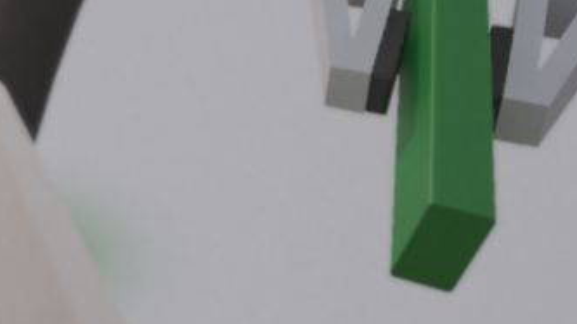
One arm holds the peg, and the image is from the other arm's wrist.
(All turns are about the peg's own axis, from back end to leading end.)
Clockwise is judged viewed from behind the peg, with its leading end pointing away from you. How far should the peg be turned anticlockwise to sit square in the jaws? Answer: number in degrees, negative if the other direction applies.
-11
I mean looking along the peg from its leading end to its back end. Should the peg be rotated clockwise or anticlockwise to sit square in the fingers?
anticlockwise
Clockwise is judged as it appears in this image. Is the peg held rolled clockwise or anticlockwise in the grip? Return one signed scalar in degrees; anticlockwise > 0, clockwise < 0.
-11
